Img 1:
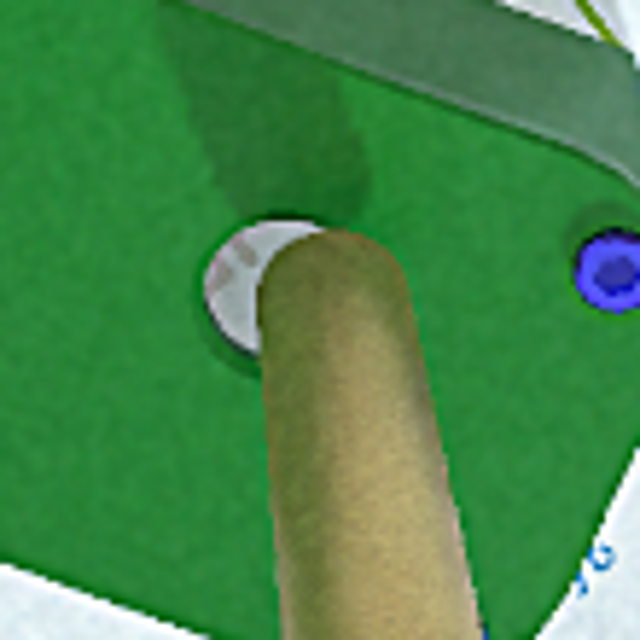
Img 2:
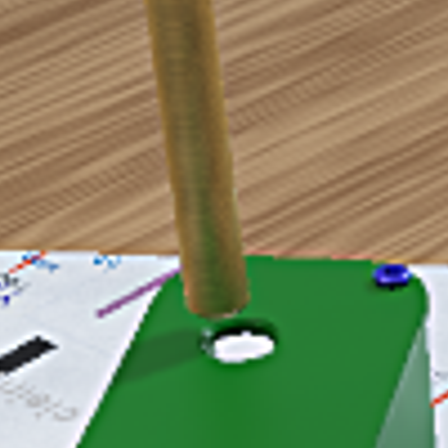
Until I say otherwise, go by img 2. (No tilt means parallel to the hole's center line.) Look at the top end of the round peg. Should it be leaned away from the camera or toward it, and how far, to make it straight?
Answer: Toward the camera, 5 degrees
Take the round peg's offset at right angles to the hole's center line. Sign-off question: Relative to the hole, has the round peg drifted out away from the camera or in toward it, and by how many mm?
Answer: Out away from the camera, 2.4 mm
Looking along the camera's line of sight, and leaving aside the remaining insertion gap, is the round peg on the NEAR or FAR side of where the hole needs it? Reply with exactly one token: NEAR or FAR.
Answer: FAR
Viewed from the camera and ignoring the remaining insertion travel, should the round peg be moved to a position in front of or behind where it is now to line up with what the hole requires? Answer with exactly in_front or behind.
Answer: in_front
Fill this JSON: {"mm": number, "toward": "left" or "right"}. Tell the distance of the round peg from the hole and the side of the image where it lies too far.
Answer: {"mm": 2.0, "toward": "left"}
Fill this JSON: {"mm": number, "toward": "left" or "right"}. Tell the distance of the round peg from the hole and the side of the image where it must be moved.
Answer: {"mm": 2.0, "toward": "right"}
